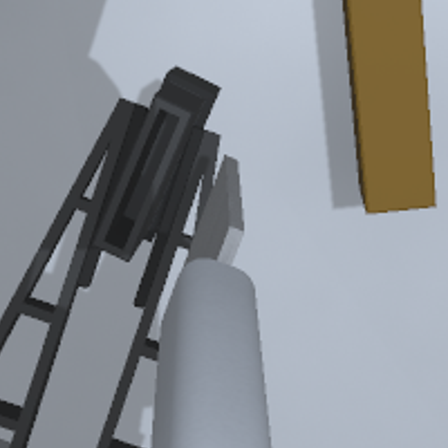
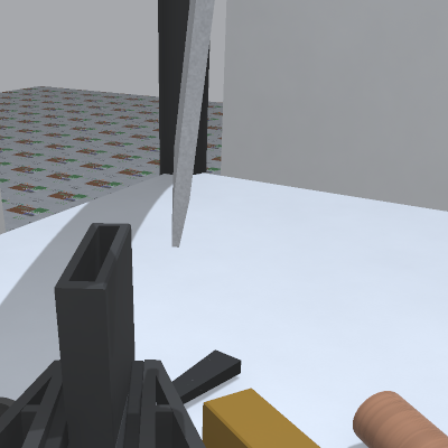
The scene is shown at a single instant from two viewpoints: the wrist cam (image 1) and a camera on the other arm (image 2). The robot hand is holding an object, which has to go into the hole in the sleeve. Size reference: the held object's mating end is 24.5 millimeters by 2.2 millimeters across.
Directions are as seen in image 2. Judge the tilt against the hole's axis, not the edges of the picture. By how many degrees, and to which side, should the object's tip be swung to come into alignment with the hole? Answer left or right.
5.7 degrees, right
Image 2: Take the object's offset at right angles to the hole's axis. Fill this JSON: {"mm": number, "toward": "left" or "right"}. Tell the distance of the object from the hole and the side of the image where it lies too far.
{"mm": 13.0, "toward": "right"}
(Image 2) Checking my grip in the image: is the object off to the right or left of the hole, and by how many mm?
Right, 13.0 mm
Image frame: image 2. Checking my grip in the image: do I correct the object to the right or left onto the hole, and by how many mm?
Left, 13.0 mm
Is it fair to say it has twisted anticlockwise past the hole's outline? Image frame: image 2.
Yes
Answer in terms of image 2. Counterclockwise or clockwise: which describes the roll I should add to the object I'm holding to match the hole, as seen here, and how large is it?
Clockwise, 3.9°.
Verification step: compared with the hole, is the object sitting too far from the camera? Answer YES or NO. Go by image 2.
NO
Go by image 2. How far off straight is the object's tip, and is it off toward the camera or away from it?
5.6°, away from the camera
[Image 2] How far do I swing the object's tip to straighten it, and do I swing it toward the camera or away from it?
5.6°, toward the camera
